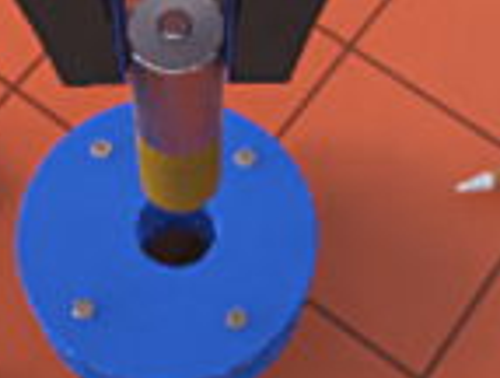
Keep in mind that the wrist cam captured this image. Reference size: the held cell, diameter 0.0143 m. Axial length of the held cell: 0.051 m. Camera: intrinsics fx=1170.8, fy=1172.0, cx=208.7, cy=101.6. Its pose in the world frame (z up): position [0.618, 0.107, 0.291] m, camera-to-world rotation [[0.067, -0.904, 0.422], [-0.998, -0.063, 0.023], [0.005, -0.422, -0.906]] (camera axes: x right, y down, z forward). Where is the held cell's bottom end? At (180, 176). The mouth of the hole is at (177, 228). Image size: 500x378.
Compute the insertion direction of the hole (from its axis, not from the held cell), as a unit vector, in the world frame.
[0.00, 0.00, -1.00]
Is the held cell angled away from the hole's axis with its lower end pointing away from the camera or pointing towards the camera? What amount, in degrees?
3.2° towards
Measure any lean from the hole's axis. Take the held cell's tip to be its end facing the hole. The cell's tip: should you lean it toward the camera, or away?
away
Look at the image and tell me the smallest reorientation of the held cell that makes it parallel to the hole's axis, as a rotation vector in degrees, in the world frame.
[0, -3, 0]
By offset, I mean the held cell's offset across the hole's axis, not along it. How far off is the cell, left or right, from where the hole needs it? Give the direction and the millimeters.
1 mm right
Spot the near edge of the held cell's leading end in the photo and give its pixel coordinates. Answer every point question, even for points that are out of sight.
(182, 213)
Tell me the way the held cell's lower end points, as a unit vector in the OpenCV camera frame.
[0.00, 0.47, 0.88]
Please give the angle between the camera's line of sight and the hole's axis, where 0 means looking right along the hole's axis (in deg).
18.9
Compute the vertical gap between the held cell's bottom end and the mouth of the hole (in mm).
29
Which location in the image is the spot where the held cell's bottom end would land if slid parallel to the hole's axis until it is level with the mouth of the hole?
(183, 229)
